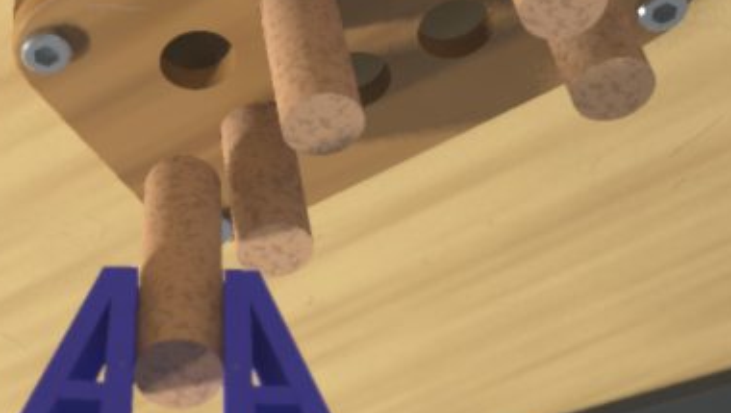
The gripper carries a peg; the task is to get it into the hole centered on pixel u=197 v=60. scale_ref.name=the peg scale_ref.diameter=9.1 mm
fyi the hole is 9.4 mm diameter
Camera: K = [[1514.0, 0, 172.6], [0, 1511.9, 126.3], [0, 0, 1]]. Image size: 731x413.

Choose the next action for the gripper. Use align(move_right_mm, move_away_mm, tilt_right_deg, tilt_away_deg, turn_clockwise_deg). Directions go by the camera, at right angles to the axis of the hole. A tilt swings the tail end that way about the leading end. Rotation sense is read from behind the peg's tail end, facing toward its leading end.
align(3.4, -8.6, 4, 11, 0)

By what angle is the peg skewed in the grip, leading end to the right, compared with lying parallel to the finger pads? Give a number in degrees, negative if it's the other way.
0

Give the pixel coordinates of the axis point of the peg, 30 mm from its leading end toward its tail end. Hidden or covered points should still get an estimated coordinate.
(179, 347)

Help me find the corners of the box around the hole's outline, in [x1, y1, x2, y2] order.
[159, 30, 235, 89]

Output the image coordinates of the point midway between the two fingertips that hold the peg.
(180, 293)

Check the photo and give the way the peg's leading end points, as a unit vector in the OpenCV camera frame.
[0.02, -0.51, 0.86]

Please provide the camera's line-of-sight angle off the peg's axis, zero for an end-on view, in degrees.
33 deg

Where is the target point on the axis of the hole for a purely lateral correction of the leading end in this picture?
(206, 131)

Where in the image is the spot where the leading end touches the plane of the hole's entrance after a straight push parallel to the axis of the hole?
(176, 115)

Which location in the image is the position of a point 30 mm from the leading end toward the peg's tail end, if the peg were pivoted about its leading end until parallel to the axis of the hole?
(203, 385)

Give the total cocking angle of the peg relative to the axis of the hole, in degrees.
12 deg
